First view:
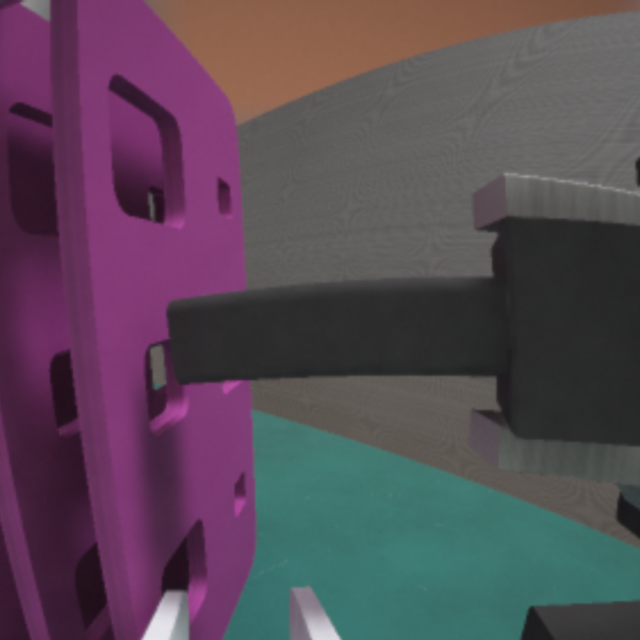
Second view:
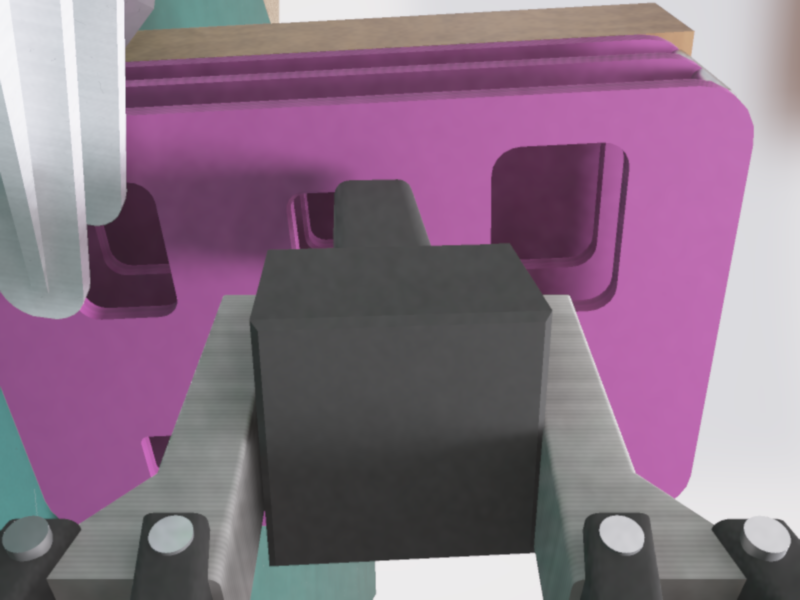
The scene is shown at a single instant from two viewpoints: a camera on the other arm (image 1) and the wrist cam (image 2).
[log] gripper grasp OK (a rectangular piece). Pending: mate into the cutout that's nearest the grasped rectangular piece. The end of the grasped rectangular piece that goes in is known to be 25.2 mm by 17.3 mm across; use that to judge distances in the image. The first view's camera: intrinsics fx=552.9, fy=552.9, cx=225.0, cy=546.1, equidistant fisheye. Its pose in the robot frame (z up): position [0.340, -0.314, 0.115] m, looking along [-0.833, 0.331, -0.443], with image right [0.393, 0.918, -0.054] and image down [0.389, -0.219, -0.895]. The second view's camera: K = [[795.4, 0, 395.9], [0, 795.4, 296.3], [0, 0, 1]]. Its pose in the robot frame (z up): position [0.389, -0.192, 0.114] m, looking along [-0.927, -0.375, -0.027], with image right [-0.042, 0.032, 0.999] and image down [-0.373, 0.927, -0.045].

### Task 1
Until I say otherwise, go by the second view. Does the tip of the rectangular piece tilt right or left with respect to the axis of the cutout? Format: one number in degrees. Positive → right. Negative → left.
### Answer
-3

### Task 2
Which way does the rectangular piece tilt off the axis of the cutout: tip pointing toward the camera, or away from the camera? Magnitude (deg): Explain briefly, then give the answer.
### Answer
If it were straight, the rectangular piece would be seen about 27° from end-on
It's seen about 17° from end-on
Its back end leans 27 - 17 = 10° toward the camera, so its tip points away from the camera
So: Away, 10°

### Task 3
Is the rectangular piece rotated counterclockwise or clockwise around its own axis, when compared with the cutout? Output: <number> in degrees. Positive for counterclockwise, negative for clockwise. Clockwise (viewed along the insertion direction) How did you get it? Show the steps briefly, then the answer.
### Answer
Across its tip, its midline runs from [335, 235] to [412, 233]
Matched to the cutout, that would run from [336, 237] to [412, 231]
So it's rolled about 3° clockwise
So: -3

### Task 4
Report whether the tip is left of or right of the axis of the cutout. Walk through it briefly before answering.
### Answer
Tip at [374, 234], cutout at [333, 244]
Gap along the axis ≈ 10.0 mm
Pushed straight in, it lands at [375, 215]
Its miss has a component of 38.5 px right
Scale that way ≈ 4.18 px/mm
Offset = 38.5 / 4.18 = 9.2 mm
So: Right

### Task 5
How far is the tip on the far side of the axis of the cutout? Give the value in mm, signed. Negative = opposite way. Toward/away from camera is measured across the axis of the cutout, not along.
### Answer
-8.9
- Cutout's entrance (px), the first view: [168, 383]
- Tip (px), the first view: [198, 339]
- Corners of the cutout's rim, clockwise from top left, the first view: [144, 351], [183, 338], [188, 409], [152, 436]
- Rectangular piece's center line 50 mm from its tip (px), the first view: [440, 325]
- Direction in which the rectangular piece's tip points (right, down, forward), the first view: [-0.91, -0.06, 0.40]
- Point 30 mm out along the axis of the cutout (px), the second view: [323, 310]
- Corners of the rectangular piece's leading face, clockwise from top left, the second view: [333, 180], [412, 178], [412, 285], [337, 287]
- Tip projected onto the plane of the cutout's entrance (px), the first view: [154, 342]

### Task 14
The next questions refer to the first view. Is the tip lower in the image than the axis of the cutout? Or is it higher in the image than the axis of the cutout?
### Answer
Higher
